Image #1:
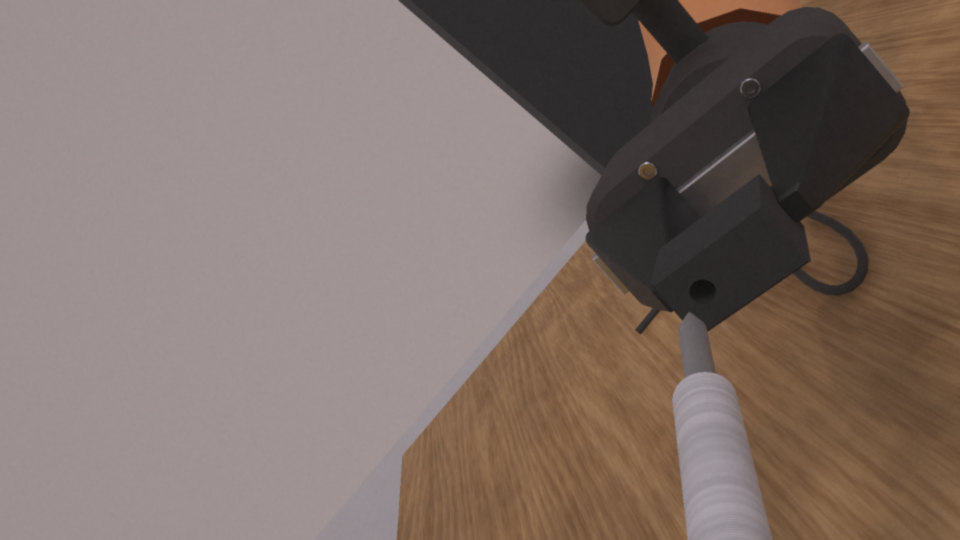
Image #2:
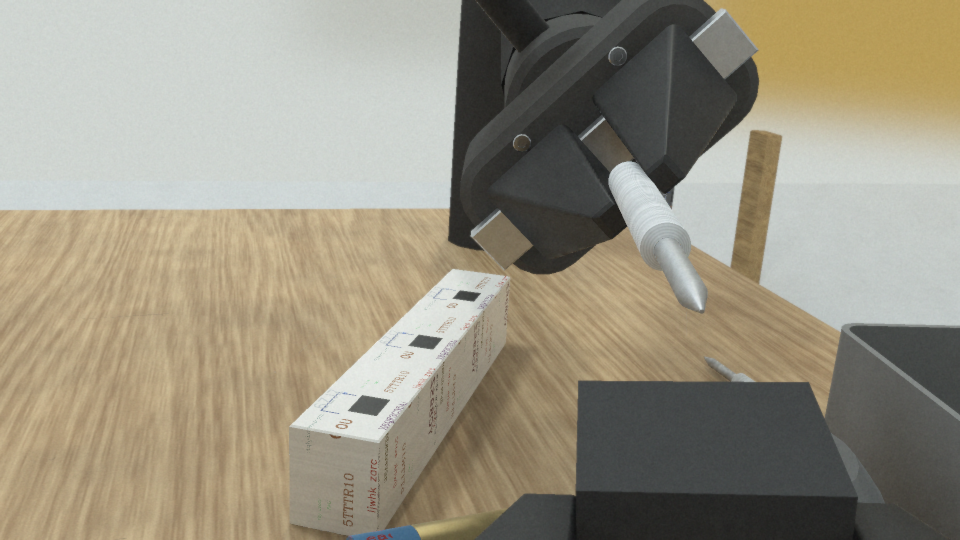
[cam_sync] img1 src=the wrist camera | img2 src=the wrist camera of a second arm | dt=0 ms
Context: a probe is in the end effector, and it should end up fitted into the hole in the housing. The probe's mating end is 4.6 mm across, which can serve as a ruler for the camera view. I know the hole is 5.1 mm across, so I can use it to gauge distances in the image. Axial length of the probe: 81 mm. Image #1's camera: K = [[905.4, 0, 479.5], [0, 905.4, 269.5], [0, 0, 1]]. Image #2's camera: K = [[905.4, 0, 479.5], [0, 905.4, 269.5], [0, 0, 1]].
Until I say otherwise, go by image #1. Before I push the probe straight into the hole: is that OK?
Not yet. Tilt the probe's rear end 7° to the left, pivoting on its tip. Shift the probe 2 mm to the right and 5 mm away from the viewer. Then slide it straight in.
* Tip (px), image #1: [689, 314]
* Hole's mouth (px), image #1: [702, 291]
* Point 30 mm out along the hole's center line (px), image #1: [695, 359]
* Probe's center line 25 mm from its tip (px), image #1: [701, 383]
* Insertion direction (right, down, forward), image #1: [0.26, -0.35, 0.90]
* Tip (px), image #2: [702, 311]
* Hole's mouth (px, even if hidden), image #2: [740, 431]
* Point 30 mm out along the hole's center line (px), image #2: [710, 318]
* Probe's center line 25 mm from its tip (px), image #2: [670, 256]
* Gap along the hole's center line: 23 mm
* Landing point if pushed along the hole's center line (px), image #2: [723, 396]
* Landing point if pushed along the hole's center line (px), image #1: [695, 267]
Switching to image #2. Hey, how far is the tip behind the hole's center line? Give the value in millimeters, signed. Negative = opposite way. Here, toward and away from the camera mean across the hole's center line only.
-5
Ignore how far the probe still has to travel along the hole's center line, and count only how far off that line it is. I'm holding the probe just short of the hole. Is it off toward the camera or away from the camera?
It's off toward the camera.
